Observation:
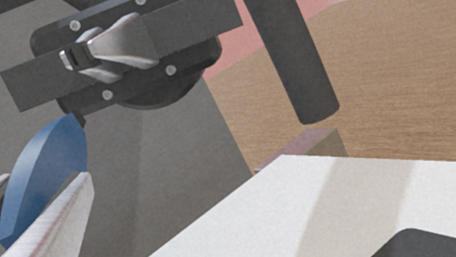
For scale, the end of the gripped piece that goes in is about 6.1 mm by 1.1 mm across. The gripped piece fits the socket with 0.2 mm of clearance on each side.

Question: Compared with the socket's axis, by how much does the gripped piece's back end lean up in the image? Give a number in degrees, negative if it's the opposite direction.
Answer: -11
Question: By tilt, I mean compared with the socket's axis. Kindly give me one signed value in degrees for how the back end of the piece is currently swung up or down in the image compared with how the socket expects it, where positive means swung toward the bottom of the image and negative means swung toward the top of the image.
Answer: +11°
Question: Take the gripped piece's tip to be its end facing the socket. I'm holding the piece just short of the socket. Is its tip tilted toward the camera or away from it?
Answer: Away from the camera.
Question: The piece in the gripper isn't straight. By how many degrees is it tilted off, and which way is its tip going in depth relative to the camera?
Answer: 6°, tip away from the camera
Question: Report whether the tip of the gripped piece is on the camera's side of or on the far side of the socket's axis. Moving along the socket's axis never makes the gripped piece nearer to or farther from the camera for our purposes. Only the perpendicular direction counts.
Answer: Camera's side
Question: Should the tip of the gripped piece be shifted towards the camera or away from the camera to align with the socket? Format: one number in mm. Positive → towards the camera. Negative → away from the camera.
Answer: -3
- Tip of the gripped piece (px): (79, 113)
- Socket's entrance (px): (73, 57)
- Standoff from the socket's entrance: 23 mm
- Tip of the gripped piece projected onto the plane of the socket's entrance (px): (99, 103)
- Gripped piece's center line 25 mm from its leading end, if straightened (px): (49, 128)
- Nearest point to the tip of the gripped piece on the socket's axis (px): (48, 61)
